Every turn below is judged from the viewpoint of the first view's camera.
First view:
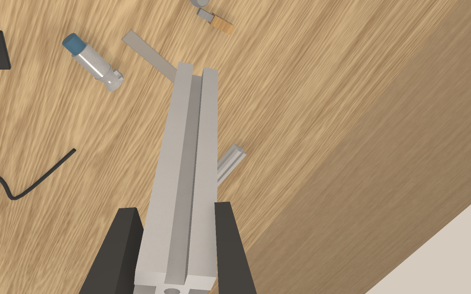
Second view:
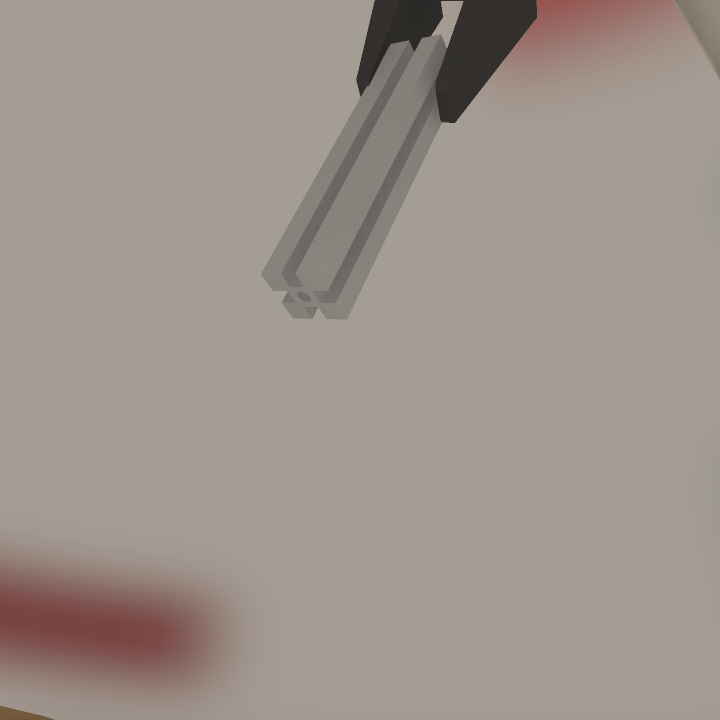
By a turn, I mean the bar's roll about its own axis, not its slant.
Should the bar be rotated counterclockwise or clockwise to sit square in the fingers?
Counterclockwise
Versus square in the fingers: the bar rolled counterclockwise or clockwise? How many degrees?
14 degrees clockwise
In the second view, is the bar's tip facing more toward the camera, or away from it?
Toward
